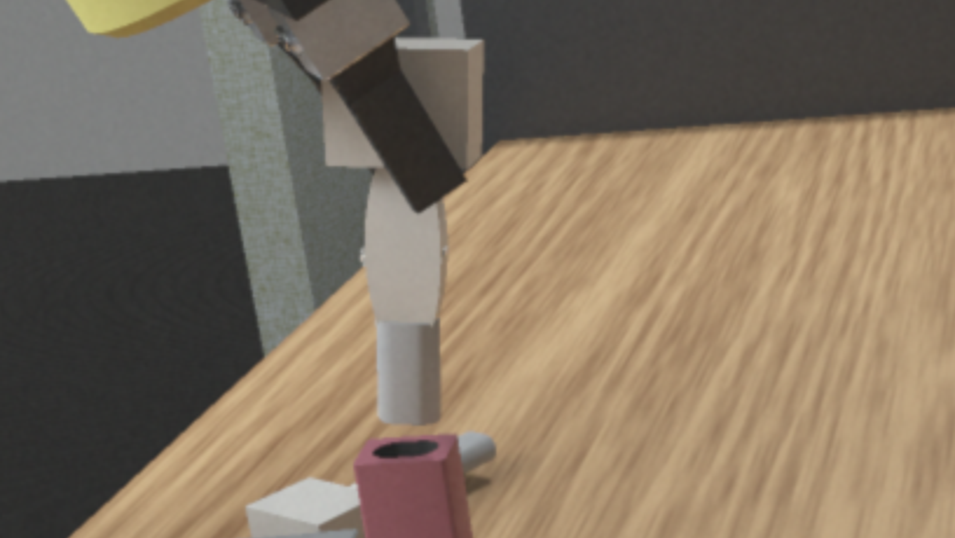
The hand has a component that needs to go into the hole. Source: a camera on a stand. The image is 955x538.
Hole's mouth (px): (405, 449)
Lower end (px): (410, 419)
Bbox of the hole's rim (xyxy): [372, 440, 439, 458]
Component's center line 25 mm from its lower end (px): (407, 308)
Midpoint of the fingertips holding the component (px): (421, 181)
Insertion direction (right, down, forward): [0.12, 0.92, 0.38]
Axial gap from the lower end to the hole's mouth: 0.0078 m
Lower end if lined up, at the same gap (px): (400, 416)
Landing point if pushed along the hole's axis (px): (415, 451)
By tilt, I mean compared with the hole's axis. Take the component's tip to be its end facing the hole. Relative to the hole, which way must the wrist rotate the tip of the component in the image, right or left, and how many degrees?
Right, 7.6 degrees
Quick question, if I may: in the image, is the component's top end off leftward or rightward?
It is off 7.6° rightward.
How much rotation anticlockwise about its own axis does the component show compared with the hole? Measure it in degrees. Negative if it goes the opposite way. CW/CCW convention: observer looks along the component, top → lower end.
0.9
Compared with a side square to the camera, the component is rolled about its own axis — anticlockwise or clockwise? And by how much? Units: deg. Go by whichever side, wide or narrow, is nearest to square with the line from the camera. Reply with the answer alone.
12.0° clockwise
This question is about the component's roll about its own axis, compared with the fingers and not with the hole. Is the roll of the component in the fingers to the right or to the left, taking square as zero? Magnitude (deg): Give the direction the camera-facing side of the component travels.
25.7° left
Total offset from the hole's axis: 0.0033 m
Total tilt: 7.8°
